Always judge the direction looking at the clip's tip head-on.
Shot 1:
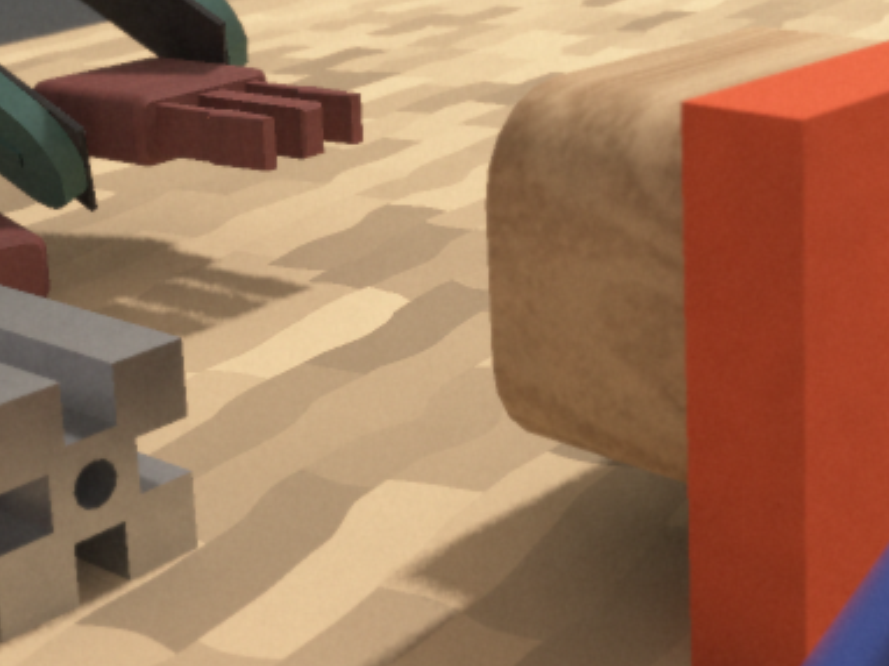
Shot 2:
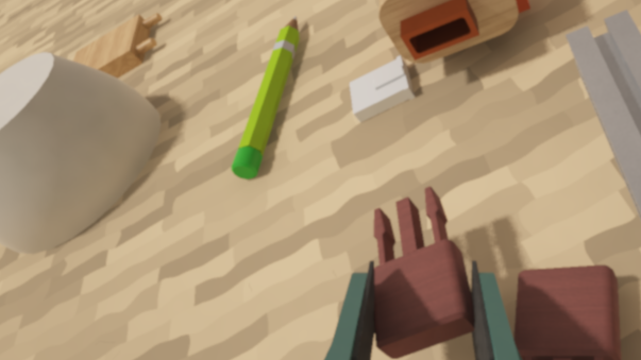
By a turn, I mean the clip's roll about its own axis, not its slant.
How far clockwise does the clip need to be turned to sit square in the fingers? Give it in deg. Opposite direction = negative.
-26

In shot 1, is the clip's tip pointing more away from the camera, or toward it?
Toward

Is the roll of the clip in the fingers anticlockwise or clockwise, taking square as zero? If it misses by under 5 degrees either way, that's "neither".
Clockwise
